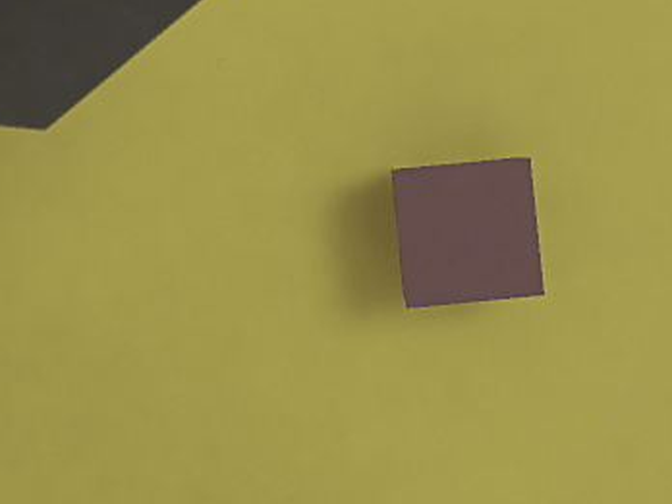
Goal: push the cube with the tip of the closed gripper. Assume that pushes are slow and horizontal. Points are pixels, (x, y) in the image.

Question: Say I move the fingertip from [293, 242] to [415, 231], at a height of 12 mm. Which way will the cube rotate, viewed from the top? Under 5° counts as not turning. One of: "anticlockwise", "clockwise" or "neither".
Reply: neither
